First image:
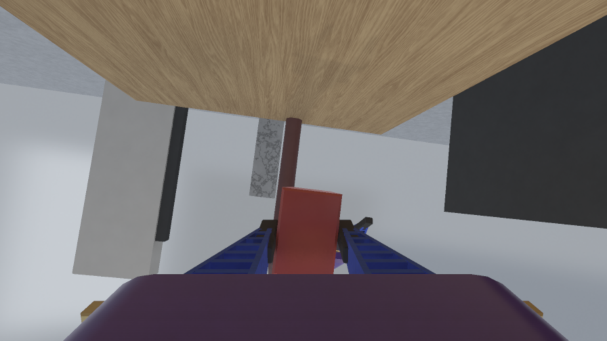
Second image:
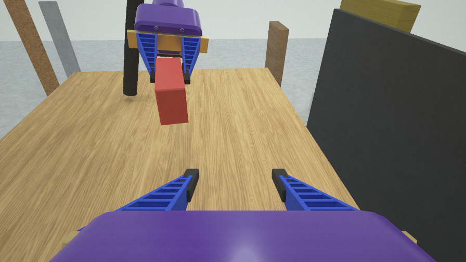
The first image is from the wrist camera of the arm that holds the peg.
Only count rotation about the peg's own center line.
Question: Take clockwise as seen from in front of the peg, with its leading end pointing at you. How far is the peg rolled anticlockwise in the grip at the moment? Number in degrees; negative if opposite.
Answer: 7
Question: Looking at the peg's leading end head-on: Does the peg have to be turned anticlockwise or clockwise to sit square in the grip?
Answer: Clockwise
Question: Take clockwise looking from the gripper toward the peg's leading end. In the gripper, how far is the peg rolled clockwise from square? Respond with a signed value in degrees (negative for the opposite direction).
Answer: 7
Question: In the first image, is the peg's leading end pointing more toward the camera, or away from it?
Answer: Away
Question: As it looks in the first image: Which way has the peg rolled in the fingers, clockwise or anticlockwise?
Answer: Clockwise
